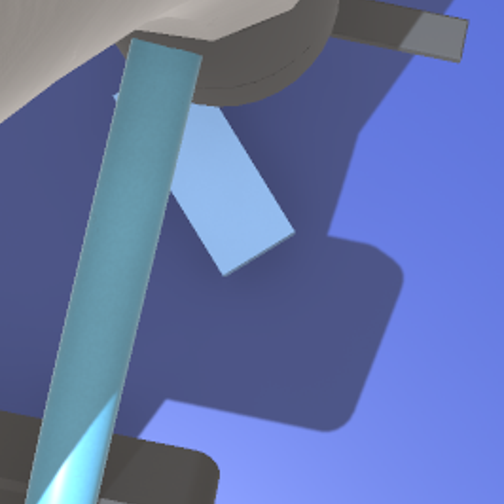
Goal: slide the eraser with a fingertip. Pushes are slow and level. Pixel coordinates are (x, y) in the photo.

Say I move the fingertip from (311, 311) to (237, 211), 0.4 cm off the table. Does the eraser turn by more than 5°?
No
